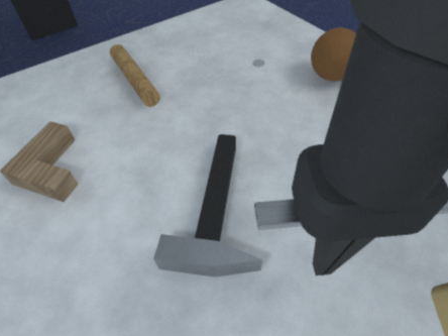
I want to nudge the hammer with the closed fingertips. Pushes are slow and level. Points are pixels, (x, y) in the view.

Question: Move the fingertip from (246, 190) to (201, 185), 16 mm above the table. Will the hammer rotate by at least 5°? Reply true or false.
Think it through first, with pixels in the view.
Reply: In the view, it goes mostly left.
The center of mass is at (201, 249).
The push's line passes above the center of mass.
Pushing left, above the center of mass, turns it counterclockwise.
Answer: true
